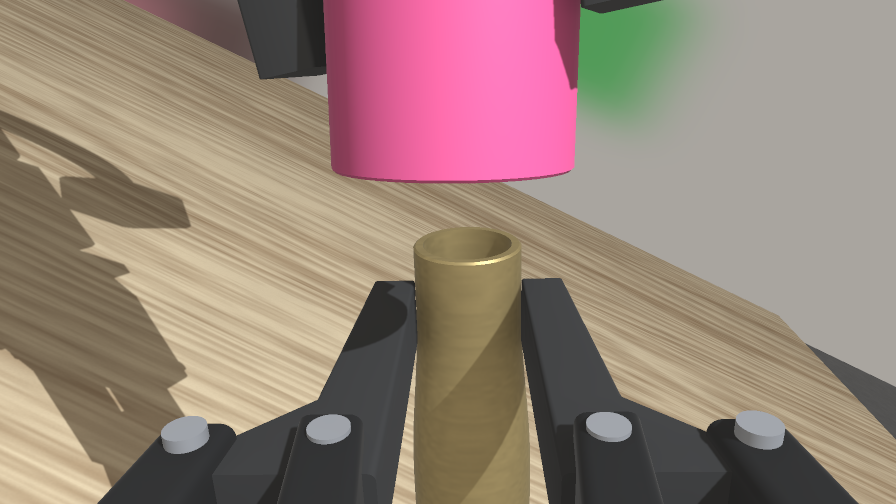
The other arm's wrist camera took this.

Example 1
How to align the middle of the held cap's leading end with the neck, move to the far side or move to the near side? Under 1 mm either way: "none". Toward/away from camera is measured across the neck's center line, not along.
far side
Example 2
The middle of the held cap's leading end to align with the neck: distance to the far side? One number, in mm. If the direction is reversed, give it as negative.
37.7
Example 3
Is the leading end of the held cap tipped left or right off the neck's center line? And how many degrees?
left, 1 degree
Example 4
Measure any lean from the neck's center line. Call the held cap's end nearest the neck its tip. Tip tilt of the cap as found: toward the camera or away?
As found, the tip is tilted 7° toward the camera.
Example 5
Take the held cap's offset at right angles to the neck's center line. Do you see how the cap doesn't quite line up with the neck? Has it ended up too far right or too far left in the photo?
It's ended up too far left.
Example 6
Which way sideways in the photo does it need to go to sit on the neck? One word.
right
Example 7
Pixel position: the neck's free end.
(467, 243)
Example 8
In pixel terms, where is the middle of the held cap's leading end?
(452, 168)
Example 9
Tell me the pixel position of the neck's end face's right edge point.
(521, 242)
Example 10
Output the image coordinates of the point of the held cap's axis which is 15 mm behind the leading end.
(451, 18)
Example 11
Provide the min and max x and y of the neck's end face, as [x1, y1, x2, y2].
[413, 226, 521, 263]
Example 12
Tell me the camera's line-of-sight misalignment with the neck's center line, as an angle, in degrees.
70 degrees
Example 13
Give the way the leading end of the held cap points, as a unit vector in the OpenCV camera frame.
[0.01, 0.97, 0.24]
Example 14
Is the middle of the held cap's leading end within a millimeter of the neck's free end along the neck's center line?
no
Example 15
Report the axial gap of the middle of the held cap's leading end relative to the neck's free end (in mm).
22.2 mm
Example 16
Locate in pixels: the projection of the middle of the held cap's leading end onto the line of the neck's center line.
(464, 113)
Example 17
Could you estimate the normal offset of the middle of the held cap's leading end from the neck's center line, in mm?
37.7 mm
